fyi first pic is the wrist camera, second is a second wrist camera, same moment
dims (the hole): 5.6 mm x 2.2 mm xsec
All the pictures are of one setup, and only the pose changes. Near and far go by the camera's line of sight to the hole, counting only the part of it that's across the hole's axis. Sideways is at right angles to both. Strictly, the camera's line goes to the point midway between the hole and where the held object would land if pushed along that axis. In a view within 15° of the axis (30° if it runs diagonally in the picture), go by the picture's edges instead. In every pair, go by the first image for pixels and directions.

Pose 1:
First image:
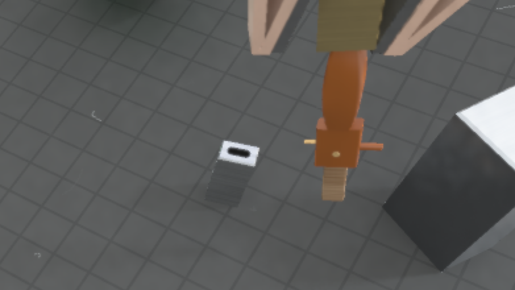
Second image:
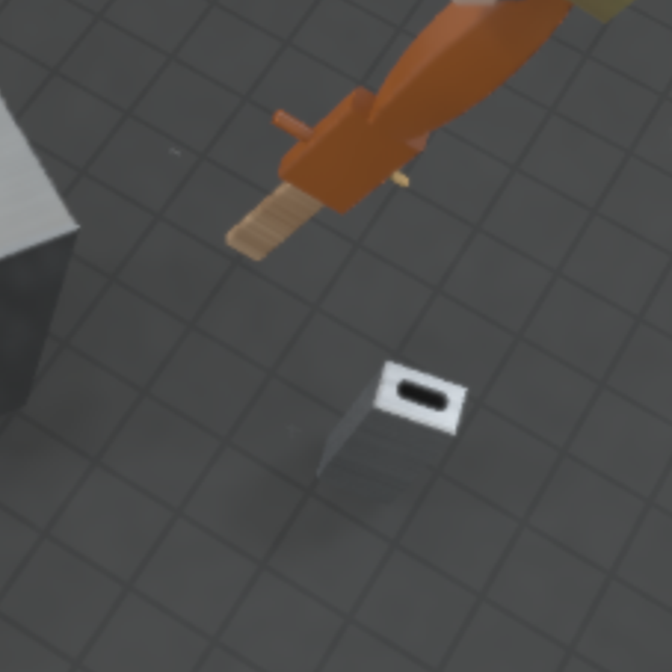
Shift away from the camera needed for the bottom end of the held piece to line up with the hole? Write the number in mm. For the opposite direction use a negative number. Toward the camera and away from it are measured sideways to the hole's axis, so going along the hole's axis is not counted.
5.6

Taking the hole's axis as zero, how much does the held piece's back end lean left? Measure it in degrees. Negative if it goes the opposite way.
16
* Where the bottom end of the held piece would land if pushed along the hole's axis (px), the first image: [329, 202]
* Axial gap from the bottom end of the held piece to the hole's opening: 2.1 mm

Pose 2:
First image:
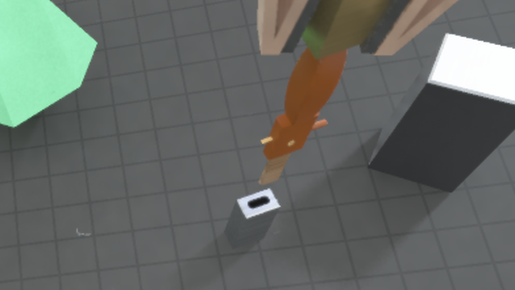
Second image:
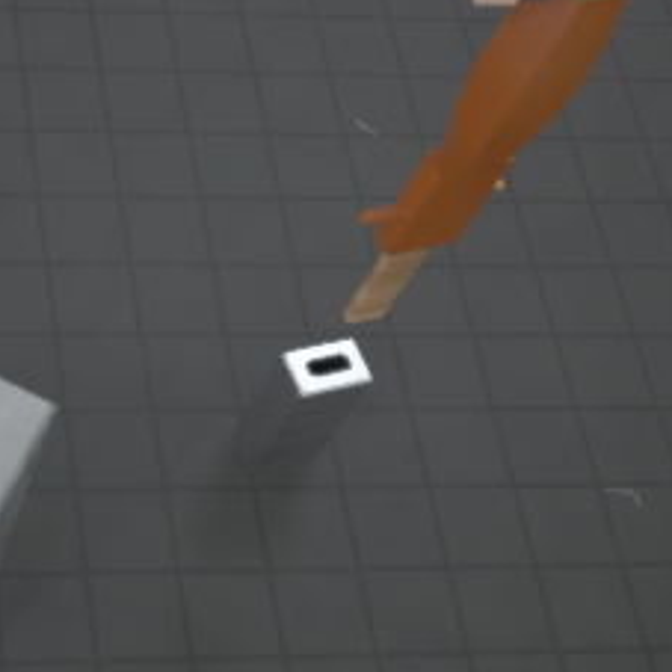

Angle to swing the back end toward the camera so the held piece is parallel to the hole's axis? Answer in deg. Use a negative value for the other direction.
0

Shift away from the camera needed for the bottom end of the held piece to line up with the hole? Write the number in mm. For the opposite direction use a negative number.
-0.2

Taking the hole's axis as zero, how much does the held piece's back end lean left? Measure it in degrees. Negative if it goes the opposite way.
0
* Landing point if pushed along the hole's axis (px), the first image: [258, 201]
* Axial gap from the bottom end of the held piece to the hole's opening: 10.8 mm

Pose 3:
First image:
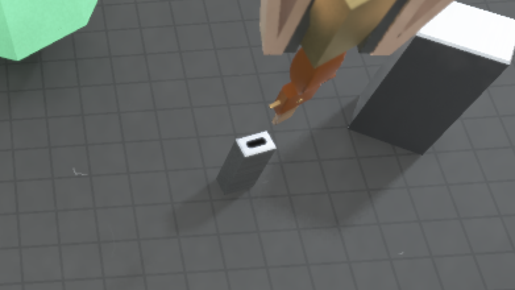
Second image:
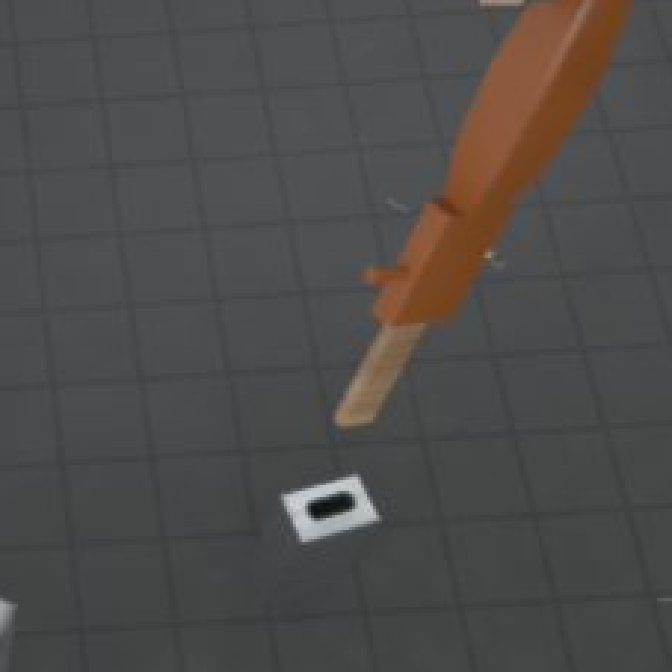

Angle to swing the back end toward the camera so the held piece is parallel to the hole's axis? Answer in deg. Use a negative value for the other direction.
-26

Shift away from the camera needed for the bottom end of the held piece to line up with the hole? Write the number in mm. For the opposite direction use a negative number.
2.3
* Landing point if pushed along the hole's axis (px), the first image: [262, 152]
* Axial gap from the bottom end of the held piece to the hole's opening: 14.4 mm

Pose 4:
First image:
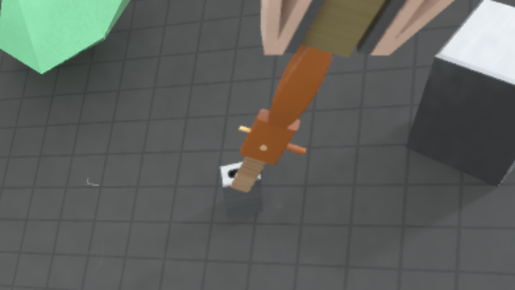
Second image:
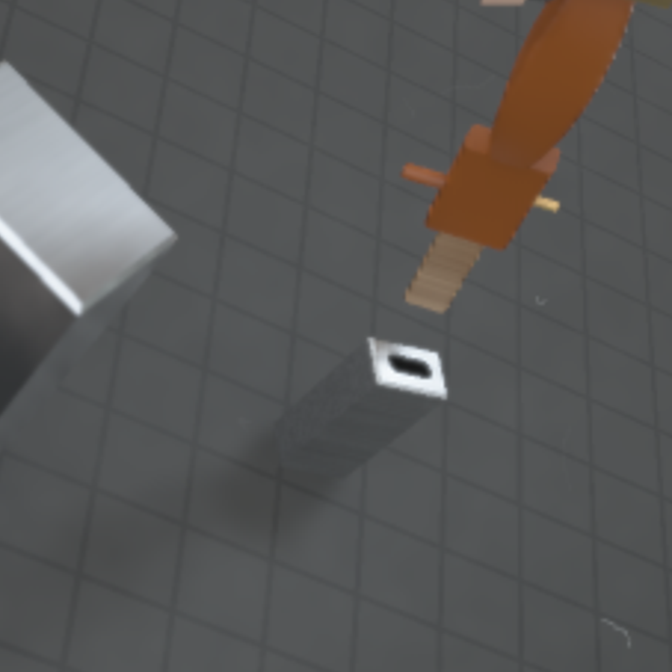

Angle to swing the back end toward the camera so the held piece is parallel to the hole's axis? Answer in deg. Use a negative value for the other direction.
4

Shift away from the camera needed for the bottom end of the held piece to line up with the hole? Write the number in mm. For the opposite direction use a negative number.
6.7

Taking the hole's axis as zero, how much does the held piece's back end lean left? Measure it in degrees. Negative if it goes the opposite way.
-21
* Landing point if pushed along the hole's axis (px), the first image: [240, 194]
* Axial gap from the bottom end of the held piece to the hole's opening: 3.7 mm
